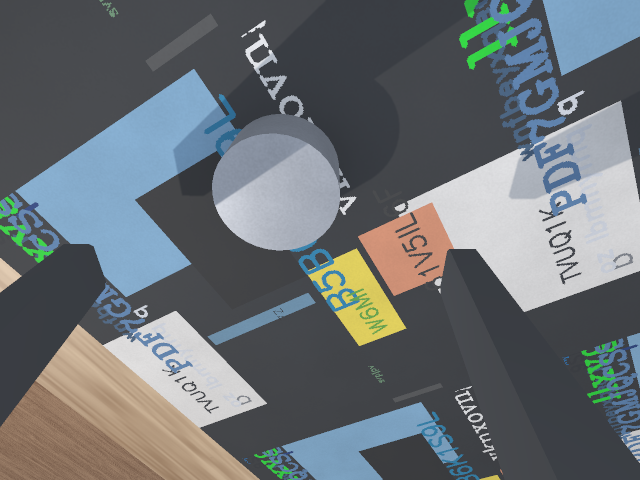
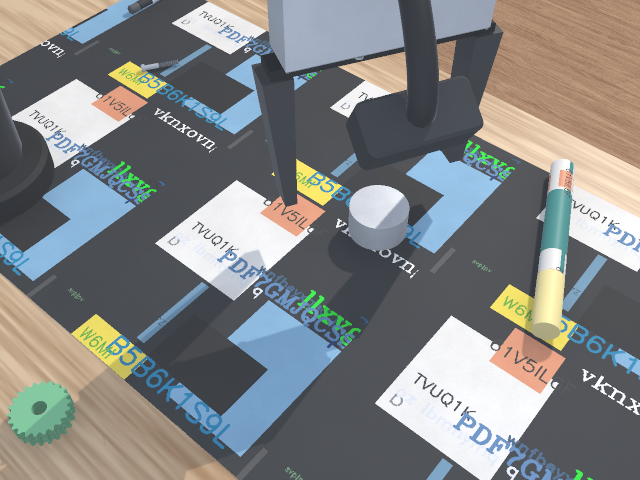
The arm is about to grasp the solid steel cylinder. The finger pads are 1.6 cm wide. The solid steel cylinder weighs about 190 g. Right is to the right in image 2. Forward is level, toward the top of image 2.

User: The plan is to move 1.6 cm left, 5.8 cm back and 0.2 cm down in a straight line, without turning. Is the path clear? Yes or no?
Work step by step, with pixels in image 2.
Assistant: Path of the gripper's tip: [371, 175] to [348, 246]
Height above the table: 2.9 cm to 2.7 cm
Nothing is in the way.
Answer: Yes
